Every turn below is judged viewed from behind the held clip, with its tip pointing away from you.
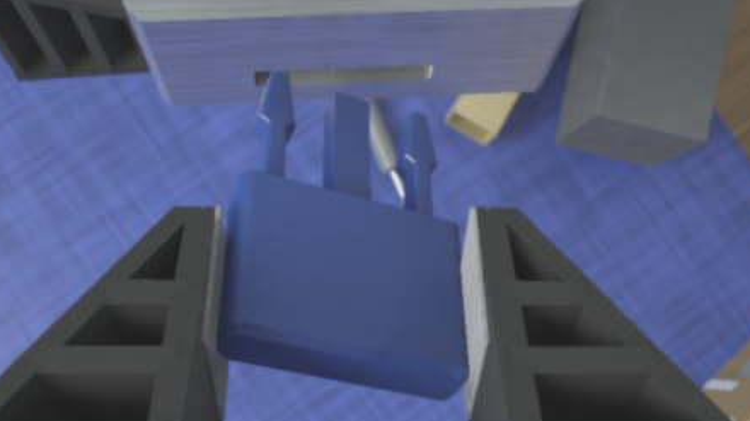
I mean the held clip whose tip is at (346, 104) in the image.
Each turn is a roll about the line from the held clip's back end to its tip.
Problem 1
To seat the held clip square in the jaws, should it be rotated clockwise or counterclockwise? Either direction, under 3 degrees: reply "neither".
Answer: counterclockwise
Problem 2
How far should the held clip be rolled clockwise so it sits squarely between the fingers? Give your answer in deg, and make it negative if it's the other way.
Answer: -20.6
